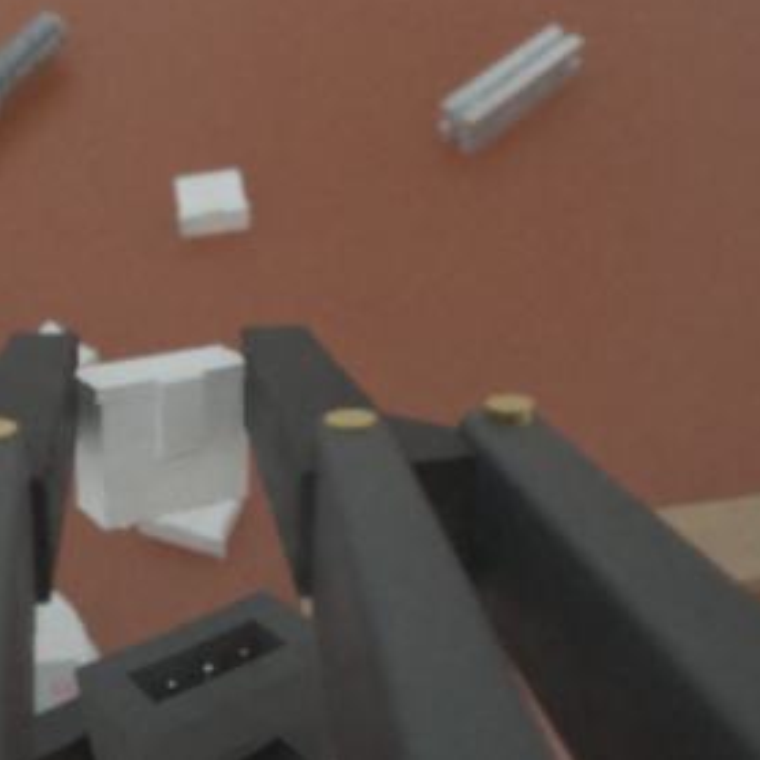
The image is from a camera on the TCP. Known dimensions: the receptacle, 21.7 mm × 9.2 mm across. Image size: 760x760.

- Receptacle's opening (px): (207, 660)
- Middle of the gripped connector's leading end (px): (163, 503)
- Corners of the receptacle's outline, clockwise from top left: (125, 673), (253, 618), (288, 643), (155, 704)
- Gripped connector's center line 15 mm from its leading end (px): (162, 399)
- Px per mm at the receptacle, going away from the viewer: 4.0
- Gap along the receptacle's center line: 27.2 mm
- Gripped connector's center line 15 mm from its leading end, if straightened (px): (146, 403)
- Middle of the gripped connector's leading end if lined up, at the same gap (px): (180, 502)
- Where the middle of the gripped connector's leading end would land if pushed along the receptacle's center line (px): (191, 660)
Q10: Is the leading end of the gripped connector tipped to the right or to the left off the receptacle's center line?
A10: Left
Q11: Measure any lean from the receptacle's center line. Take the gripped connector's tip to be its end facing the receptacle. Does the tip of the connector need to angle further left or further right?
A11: Further right
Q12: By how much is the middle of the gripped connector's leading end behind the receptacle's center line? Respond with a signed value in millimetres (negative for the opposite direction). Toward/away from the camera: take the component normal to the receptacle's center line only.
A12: 0.7
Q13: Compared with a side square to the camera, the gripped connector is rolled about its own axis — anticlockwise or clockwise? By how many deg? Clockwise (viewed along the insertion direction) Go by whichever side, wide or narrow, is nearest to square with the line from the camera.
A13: Anticlockwise, 28.1°
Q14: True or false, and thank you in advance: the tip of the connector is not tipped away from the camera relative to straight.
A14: True
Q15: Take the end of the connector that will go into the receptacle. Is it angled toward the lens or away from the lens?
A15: Toward the lens
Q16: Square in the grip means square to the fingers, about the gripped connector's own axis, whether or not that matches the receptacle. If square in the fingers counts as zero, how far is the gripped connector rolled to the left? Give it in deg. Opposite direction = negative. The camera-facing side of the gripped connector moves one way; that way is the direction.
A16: -26.8
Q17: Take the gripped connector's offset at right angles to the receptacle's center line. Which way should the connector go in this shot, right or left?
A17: It should go right.
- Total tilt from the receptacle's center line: 8.6°
